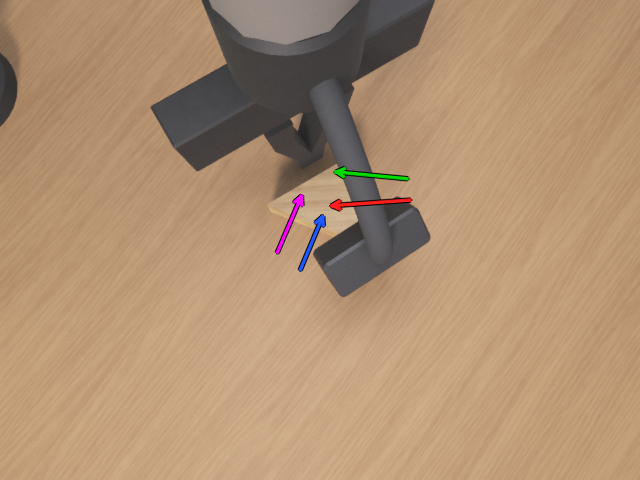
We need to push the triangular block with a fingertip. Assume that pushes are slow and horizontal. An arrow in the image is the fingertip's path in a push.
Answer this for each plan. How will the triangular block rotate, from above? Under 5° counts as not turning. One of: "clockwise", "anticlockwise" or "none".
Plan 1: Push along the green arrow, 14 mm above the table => anticlockwise
